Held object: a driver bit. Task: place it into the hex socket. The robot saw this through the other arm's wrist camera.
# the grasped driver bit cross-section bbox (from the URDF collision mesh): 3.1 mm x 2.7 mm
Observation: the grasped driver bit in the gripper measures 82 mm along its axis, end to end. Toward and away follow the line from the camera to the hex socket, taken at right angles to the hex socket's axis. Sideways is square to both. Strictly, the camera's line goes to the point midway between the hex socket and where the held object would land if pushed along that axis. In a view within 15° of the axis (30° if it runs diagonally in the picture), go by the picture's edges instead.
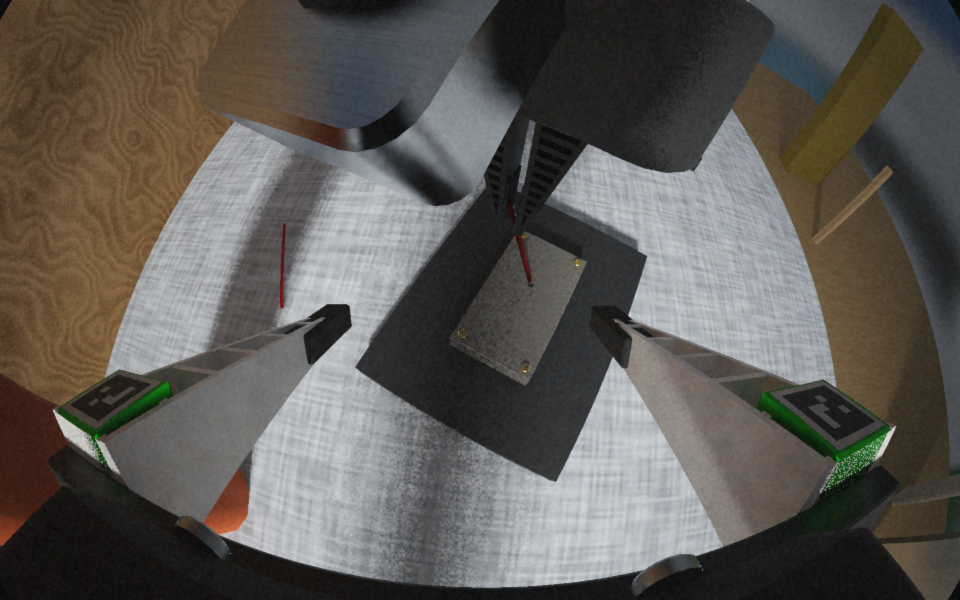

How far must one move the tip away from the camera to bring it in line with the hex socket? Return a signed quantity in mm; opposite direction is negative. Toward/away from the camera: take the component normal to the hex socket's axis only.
-1.7

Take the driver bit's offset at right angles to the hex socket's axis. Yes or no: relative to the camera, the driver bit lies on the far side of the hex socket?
Yes

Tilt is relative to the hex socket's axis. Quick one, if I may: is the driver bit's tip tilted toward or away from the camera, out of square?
Away

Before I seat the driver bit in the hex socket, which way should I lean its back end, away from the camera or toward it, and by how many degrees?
Away from the camera, by 9 degrees.

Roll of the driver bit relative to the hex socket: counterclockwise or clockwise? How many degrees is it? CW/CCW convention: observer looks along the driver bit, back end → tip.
Hard to tell from this view: probably between 43° clockwise and 11° counterclockwise. A closer look or another angle would help.

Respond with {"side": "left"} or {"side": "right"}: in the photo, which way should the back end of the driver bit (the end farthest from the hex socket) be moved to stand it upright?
{"side": "right"}

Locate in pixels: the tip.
[529, 281]

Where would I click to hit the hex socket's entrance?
[530, 284]

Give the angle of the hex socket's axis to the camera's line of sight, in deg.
30°

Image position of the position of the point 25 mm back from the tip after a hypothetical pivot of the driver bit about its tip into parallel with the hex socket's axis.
[537, 260]

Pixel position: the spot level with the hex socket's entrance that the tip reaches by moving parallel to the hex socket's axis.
[529, 281]
